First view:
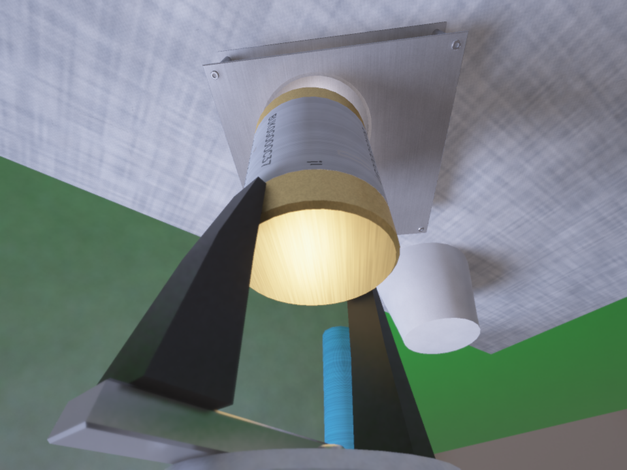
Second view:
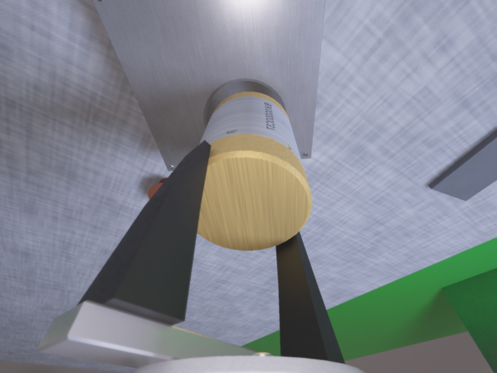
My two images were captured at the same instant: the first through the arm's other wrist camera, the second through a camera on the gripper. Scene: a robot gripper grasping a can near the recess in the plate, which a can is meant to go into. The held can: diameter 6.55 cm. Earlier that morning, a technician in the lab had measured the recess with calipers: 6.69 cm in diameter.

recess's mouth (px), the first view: (316, 133)
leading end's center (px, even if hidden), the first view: (310, 142)
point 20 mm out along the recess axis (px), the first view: (316, 147)
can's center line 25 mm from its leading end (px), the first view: (311, 167)
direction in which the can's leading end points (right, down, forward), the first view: [-0.03, -0.74, 0.67]
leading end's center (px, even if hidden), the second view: (249, 133)
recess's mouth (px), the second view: (245, 121)
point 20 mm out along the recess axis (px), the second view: (244, 133)
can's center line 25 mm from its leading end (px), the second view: (248, 147)
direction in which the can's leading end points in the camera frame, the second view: [0.03, -0.60, 0.80]
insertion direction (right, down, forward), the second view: [0.00, -0.67, 0.74]
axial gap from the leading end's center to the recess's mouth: 16.8 mm
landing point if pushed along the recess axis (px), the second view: (249, 123)
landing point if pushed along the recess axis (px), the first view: (310, 130)
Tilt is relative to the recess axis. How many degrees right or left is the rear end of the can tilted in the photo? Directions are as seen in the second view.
2° left.
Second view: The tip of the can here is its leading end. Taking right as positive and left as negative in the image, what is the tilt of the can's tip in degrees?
2°
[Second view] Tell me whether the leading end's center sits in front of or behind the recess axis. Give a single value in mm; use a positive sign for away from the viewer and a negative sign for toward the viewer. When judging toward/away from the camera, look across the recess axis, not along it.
1.4
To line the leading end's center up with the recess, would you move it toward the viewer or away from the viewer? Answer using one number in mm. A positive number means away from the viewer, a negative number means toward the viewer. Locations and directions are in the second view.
-1.4
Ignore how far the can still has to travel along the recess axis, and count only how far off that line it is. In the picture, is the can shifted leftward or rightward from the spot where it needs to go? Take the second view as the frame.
It's shifted rightward.
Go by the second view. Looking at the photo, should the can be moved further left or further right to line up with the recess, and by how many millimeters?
Further left, 3.7 mm
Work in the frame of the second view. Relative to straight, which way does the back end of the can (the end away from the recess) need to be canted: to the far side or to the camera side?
Far side
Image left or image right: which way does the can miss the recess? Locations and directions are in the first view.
Image left
